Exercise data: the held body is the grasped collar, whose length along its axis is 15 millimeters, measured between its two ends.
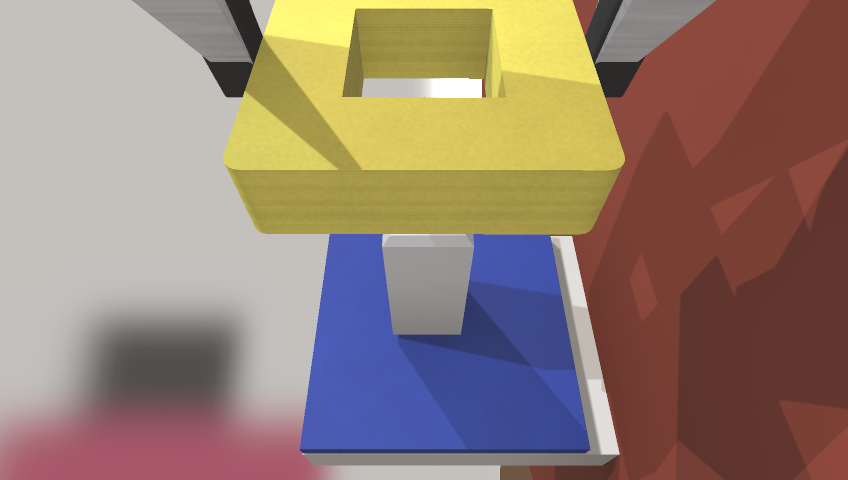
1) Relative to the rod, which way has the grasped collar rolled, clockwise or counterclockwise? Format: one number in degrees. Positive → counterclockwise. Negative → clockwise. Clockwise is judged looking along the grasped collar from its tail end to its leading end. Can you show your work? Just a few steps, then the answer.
Across its leading end, its midline runs from (280, 118) to (566, 119)
Matched to the rod, that would run from (280, 118) to (566, 119)
So it's rolled about 0°
=> 0
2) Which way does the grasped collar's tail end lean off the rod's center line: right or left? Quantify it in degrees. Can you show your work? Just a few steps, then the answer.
Leading end at (423, 119)
10 mm back along its center line: (423, 75)
If it were straight, that would be at (423, 75)
The difference has a component of 0.1 px right
At about 5.63 px/mm, that's 0.1 / 5.63 = 0.0 mm
Its tail end leans asin(0.0 / 10) = 0° that way
=> 0°
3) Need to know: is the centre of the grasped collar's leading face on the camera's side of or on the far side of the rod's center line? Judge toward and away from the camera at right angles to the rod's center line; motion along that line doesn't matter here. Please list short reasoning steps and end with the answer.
Leading end at (423, 119), rod at (427, 206)
Gap along the axis ≈ 33.0 mm
Pushed straight on, it lands at (423, 221)
Its miss has a component of 15.7 px towards the camera
Scale that way ≈ 3.1 px/mm
Offset = 15.7 / 3.1 = 5.1 mm
=> Camera's side
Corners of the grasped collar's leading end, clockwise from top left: (301, 36), (545, 37), (596, 235), (251, 235)
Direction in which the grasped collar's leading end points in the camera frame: [0.00, 0.57, 0.82]
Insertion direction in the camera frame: [0.00, 0.58, 0.82]
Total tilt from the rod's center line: 0°
